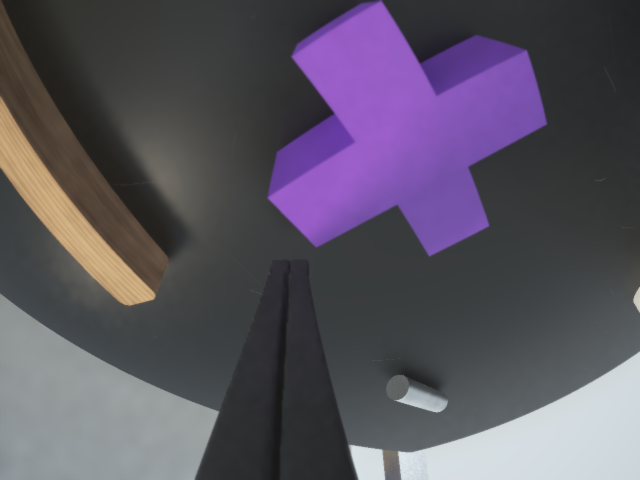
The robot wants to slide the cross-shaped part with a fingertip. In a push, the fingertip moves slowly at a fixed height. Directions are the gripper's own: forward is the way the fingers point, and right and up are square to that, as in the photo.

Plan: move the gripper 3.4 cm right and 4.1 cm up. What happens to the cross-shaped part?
It slides along with almost no turn.

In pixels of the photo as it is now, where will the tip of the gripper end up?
(389, 188)
